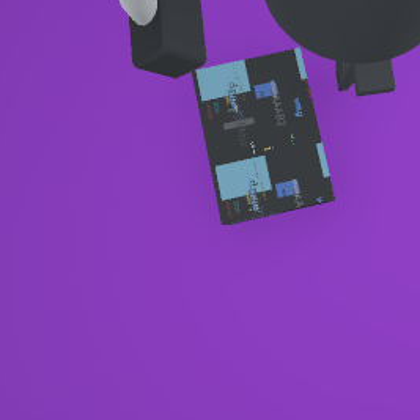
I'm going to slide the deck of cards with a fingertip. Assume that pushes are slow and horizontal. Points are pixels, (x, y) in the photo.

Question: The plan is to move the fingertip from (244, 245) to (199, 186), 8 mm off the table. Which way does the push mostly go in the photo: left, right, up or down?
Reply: up

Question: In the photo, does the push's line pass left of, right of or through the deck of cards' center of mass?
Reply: Left of it

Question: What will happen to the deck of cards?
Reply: It slides, and turns clockwise by about 30° (seen from above).
